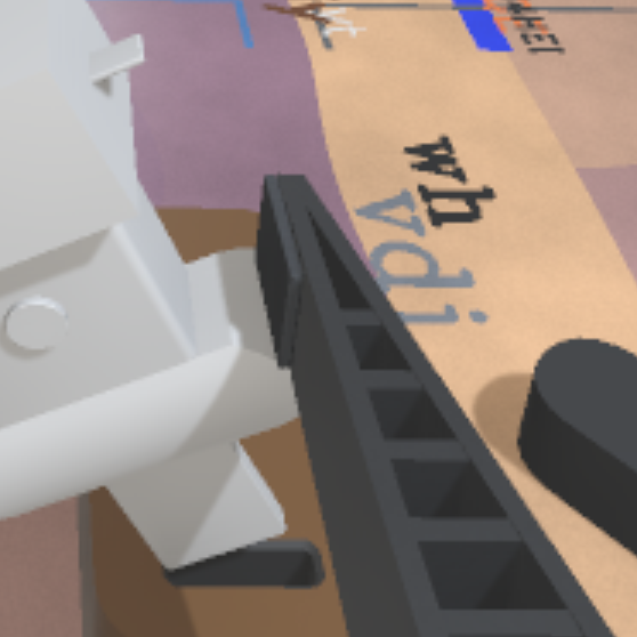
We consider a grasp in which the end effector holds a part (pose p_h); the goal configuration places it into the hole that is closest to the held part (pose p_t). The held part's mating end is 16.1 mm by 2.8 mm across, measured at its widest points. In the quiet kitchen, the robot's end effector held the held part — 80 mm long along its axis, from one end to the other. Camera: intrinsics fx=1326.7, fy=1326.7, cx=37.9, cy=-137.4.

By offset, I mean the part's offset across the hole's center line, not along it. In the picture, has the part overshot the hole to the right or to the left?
It has overshot to the left.
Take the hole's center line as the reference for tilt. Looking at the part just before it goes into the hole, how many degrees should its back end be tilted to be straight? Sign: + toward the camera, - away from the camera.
-8°
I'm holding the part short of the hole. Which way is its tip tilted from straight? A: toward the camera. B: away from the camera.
B
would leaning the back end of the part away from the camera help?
yes
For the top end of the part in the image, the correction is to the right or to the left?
right
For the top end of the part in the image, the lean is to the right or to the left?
left
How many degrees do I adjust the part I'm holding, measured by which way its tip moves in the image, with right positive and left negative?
-28°
